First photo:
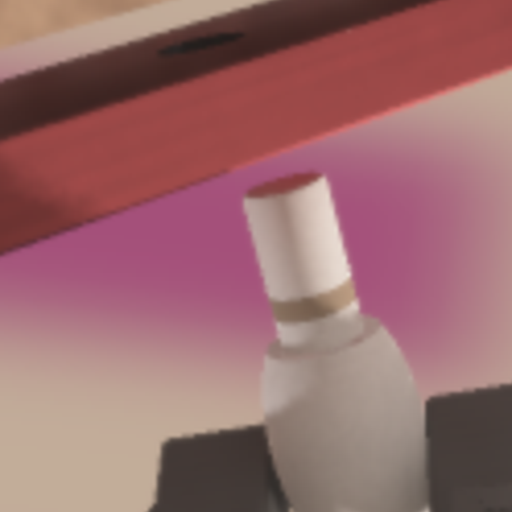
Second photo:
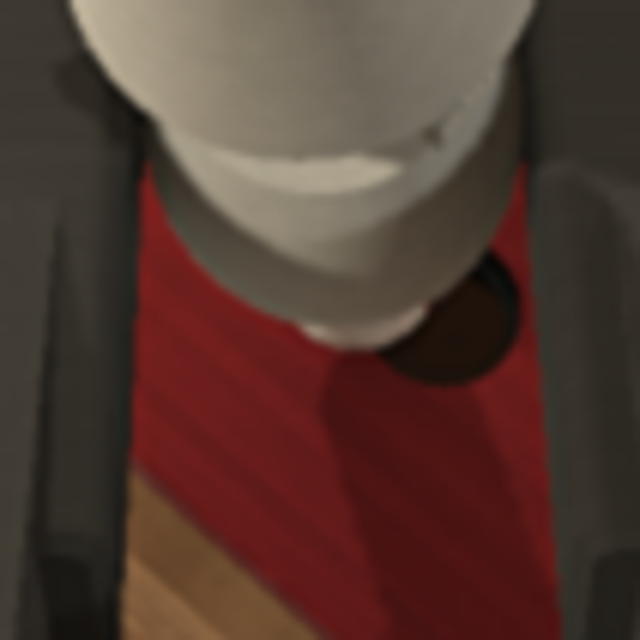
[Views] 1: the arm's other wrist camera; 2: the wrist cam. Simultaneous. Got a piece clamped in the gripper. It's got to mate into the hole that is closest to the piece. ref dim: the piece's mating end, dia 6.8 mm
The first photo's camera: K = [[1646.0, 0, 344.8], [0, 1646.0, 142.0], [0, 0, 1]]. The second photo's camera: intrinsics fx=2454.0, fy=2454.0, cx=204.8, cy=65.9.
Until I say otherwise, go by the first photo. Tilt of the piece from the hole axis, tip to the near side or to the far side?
far side

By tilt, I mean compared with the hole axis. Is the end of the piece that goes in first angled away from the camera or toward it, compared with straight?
away

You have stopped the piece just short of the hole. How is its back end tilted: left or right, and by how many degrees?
Right, 2°
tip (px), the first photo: (283, 185)
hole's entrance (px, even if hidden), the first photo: (220, 130)
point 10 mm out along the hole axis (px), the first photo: (248, 250)
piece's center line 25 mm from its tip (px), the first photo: (358, 474)
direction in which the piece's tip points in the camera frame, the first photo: [-0.24, -0.95, -0.19]
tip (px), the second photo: (355, 271)
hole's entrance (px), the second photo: (442, 308)
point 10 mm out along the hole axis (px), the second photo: (451, 250)
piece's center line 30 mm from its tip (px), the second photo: (320, 45)
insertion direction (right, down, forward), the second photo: [0.05, 0.33, 0.94]
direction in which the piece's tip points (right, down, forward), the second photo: [0.09, 0.31, 0.95]
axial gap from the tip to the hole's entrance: 5.3 mm
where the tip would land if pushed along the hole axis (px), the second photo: (355, 301)
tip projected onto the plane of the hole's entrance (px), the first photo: (268, 120)

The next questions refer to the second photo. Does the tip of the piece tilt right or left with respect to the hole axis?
right

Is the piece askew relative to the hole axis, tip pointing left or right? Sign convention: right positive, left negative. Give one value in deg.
2

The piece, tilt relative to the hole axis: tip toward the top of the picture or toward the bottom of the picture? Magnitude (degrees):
up, 1°

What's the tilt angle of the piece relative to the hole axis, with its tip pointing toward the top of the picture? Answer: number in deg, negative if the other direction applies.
1

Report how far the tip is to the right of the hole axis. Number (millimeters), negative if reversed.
-3.8

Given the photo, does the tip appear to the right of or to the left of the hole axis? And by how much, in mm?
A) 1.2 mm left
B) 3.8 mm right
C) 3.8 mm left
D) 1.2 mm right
C
